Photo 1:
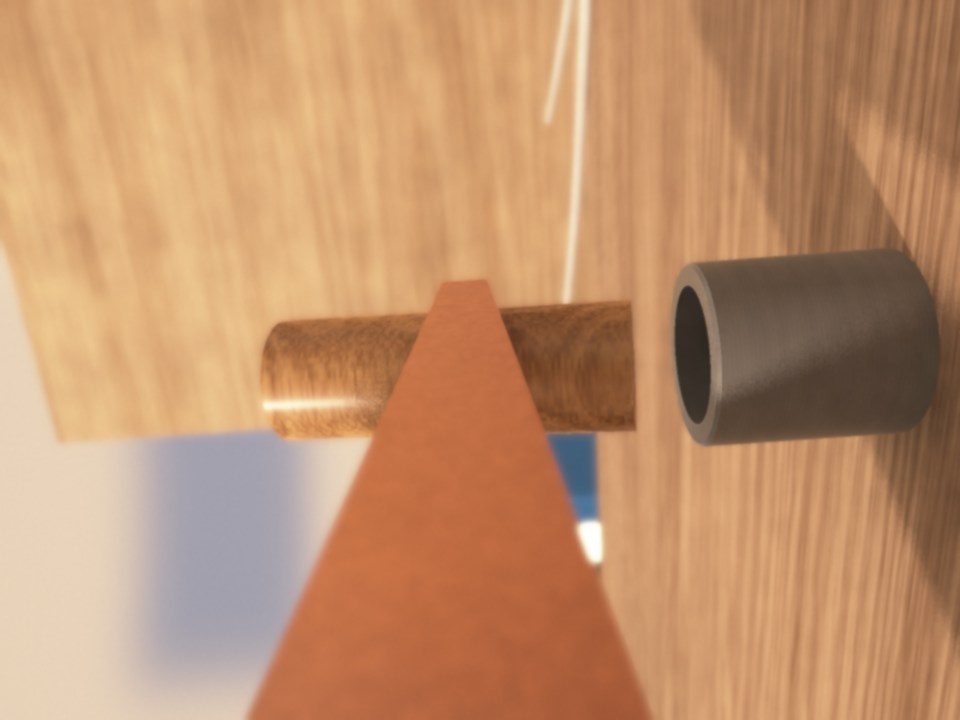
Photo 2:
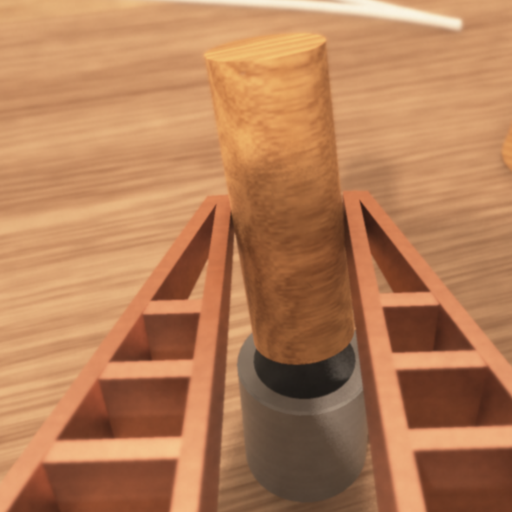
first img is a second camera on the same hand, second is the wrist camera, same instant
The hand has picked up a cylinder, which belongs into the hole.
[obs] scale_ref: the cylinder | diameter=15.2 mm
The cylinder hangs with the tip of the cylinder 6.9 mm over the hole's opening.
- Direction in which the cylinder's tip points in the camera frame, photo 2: [0.12, 0.90, 0.41]
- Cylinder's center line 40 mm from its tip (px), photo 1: [309, 379]
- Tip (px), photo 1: [633, 365]
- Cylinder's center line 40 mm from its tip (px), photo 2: [267, 67]

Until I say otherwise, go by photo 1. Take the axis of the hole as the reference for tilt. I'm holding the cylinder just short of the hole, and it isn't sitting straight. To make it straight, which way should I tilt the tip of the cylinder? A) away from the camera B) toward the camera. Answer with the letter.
A

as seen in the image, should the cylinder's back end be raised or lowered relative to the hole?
it should be lowered.
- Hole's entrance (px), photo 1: [691, 354]
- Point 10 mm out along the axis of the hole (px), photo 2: [303, 311]
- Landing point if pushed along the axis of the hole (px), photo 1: [693, 361]
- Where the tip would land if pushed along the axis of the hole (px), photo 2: [304, 364]
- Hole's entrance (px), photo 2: [304, 358]
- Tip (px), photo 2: [303, 332]
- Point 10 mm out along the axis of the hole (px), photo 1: [604, 361]

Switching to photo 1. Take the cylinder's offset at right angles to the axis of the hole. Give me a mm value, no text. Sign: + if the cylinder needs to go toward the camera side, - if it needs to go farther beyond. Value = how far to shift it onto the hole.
-0.9

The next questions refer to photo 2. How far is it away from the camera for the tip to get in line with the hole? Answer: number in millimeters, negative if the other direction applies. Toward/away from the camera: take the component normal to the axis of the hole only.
1.2

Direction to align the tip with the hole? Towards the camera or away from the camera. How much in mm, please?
Away, 1.2 mm

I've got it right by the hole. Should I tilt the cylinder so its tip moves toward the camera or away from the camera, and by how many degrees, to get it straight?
Tip away from the camera, 10°

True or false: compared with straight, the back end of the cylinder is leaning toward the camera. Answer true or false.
false
